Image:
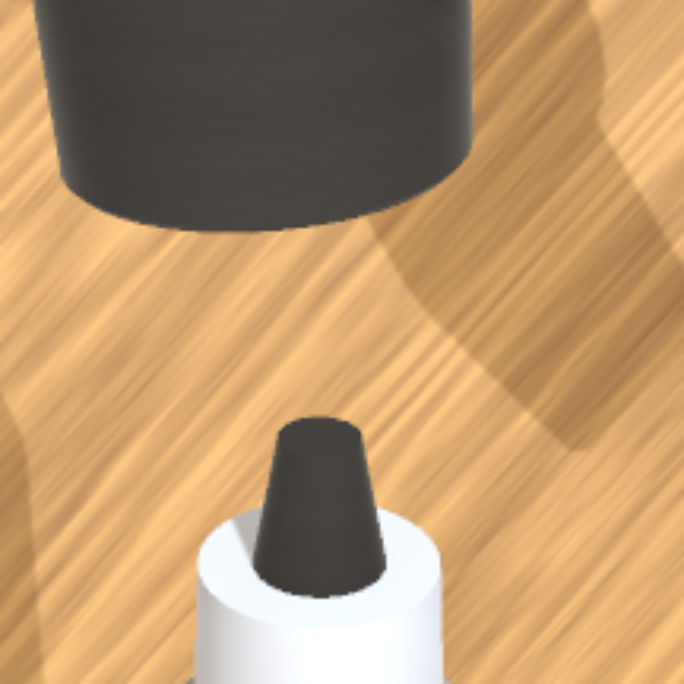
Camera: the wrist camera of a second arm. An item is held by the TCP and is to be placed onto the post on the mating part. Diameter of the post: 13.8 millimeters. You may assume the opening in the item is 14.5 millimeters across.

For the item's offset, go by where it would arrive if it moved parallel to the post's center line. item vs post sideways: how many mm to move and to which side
2.2 mm, right
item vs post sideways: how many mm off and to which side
2.2 mm, left
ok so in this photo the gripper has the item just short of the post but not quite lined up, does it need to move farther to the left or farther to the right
farther to the right
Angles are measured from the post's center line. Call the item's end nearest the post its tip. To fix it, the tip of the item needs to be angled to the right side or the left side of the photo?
It needs to be angled to the left side.
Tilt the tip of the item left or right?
Left
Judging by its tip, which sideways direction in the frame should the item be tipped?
Left
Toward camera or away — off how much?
5.8 mm toward the camera.
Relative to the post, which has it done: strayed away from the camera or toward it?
toward
